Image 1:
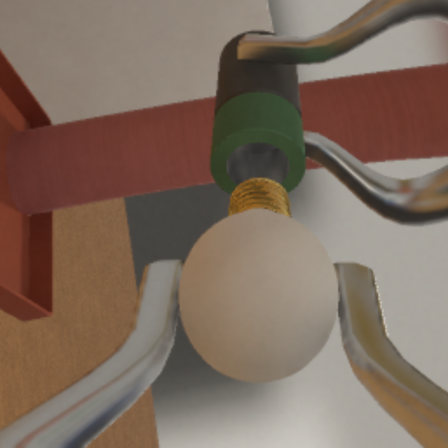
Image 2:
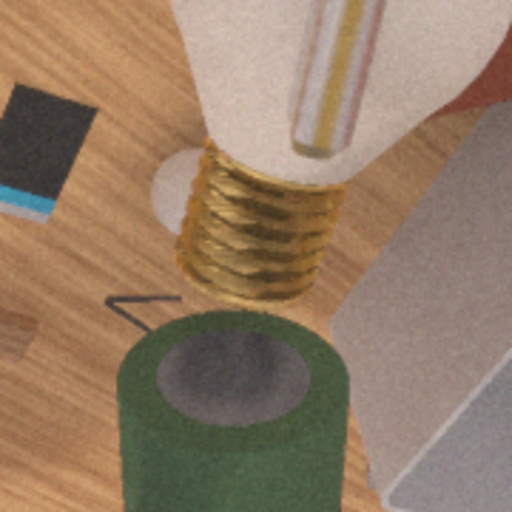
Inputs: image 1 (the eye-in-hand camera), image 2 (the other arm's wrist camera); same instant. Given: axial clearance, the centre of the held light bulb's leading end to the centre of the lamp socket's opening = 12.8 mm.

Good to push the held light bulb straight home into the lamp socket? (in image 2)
No. Swing the held light bulb's rear end 15° left, pivoting on its leading end. Move the held light bulb 0.0007 m left. Then slide it straight in.
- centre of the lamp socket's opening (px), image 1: (257,167)
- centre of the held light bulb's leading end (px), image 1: (259,203)
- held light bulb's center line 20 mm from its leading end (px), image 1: (259,255)
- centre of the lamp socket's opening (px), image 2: (233,374)
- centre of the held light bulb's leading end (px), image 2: (241,271)
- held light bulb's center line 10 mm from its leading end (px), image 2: (270,182)
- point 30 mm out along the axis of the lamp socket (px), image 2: (236,105)
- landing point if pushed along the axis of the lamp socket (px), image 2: (240,377)
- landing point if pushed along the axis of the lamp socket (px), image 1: (259,164)
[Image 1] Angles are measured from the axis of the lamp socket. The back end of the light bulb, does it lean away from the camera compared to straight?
No
